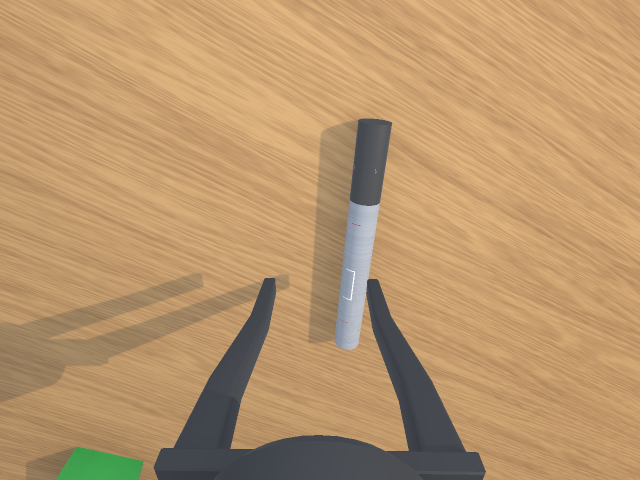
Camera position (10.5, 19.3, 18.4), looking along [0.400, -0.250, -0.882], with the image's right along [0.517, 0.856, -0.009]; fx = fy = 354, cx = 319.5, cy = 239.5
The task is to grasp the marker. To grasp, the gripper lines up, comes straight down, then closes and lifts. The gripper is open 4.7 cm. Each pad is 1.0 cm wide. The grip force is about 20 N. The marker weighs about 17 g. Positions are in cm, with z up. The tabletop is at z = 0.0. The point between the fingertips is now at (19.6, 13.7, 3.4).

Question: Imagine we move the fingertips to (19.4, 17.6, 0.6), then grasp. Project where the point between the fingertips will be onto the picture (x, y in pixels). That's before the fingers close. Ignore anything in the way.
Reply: (379, 224)

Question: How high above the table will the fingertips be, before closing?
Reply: 0.6 cm

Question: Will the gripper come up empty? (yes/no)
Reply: no
